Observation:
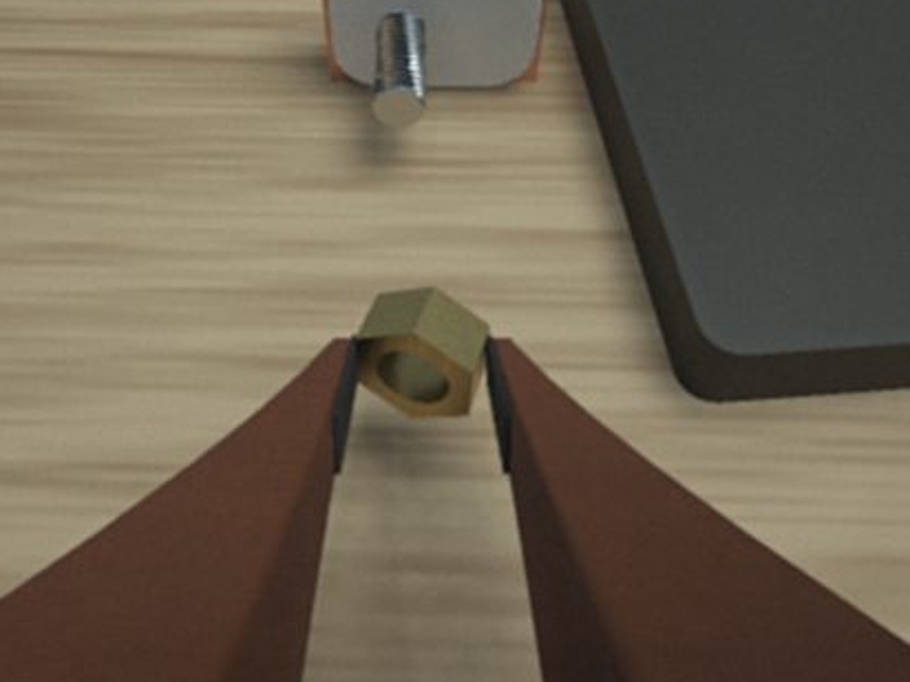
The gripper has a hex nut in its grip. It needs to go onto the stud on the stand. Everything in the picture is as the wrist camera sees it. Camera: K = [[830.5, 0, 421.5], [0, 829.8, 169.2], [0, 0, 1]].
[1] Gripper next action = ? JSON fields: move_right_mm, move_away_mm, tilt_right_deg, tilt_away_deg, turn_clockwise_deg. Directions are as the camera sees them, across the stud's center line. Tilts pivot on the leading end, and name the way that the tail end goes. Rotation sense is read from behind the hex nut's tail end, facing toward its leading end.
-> {"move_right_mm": -5.6, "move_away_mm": 5.3, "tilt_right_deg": 19, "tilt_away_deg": 9, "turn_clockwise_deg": 0}
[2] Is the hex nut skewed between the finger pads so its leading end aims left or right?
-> Right
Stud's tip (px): (398, 109)
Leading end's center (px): (432, 329)
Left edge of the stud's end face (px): (372, 109)
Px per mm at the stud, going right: 5.5
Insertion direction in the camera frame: [0.00, -0.75, 0.66]
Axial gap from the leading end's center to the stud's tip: 0.0485 m
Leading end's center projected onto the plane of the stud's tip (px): (430, 88)
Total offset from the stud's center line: 0.0077 m
